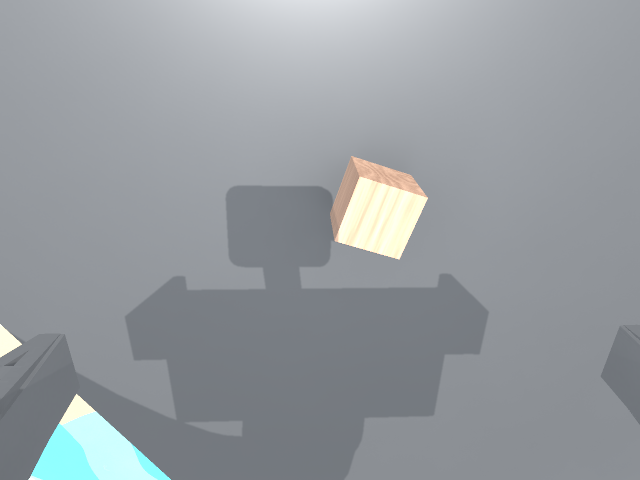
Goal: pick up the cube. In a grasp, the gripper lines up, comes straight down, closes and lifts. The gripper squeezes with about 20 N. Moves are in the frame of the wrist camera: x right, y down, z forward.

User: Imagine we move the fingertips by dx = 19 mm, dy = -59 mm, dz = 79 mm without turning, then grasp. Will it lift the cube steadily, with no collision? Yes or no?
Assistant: No
